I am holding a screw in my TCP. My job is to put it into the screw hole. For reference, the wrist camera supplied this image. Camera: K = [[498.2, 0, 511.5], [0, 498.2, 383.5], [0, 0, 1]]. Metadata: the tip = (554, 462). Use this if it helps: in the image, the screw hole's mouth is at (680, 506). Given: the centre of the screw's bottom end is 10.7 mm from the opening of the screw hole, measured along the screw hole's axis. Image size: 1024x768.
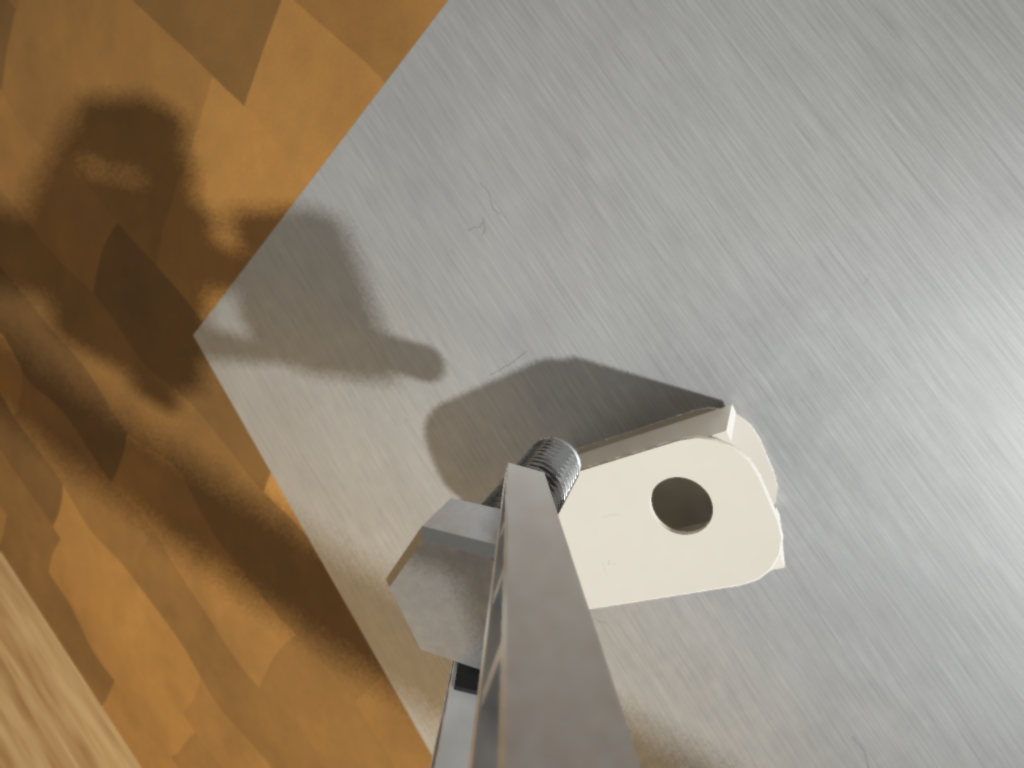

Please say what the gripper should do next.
Swing the screw's rear end 6.3° to the left and 2.9° toward the top of the picture, pivoting on its tip. Move the screw 34.1 mm to the right and 11.1 mm toward the bottom of the picture. Then slide it straight in.
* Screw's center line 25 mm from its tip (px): (528, 500)
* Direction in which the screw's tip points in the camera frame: [0.33, -0.22, 0.92]
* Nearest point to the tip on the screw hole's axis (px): (675, 521)
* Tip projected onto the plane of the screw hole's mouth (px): (567, 451)
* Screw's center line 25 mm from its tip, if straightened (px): (518, 493)
